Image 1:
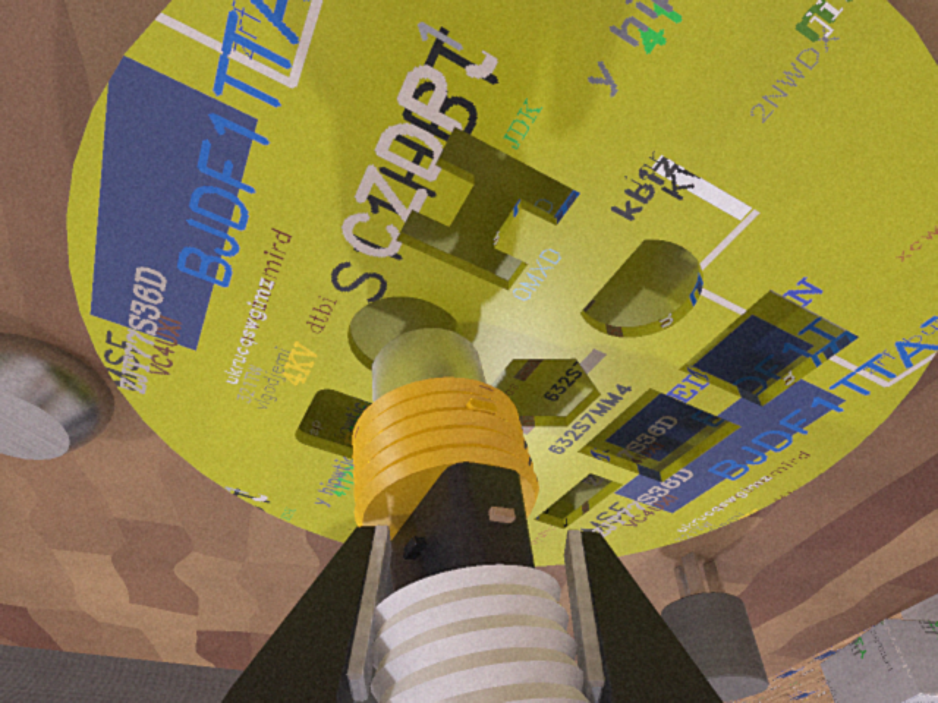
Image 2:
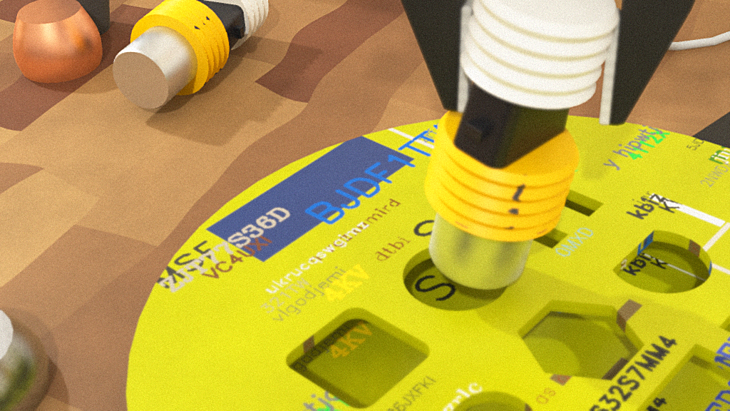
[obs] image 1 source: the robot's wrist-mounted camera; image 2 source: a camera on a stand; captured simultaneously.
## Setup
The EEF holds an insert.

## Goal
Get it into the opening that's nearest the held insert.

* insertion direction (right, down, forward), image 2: [0.04, 0.81, 0.58]
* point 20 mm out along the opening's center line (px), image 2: (456,209)
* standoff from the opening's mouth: 6.8 mm
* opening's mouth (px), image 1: (406,342)
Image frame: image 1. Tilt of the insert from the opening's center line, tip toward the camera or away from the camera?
away
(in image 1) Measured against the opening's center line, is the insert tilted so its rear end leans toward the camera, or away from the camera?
toward
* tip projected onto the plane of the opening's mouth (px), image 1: (428,345)
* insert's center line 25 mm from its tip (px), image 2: (499,174)
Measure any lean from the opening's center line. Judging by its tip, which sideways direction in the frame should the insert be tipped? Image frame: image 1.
Right
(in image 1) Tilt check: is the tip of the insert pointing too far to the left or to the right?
left
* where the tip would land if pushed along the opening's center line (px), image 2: (475,279)
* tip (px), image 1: (426,367)
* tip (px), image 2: (475,257)
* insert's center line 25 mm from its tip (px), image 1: (441,462)
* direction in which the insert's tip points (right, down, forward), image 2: [-0.15, 0.78, 0.61]
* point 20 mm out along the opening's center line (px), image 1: (395,412)
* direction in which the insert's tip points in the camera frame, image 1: [-0.17, -0.68, 0.72]
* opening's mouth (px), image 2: (455,275)
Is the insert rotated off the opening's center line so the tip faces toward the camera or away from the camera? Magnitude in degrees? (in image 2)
away, 1 degree
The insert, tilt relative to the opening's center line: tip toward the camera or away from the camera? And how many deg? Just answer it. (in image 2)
away, 1 degree
